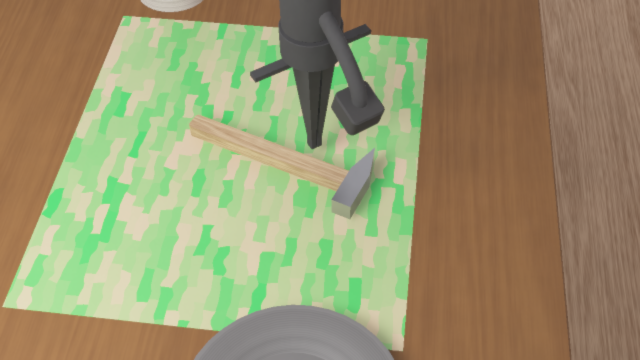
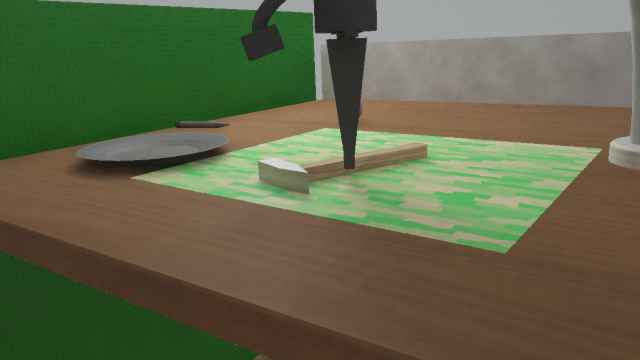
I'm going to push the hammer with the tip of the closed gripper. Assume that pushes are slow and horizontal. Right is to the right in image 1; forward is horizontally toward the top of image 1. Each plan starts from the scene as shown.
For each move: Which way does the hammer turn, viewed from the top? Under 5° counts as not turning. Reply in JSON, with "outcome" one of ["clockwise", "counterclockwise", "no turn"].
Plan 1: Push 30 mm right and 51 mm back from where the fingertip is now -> {"outcome": "counterclockwise"}
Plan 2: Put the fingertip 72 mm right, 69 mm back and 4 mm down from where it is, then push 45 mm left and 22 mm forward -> {"outcome": "no turn"}
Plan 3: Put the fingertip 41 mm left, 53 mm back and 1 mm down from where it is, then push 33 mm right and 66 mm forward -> {"outcome": "clockwise"}
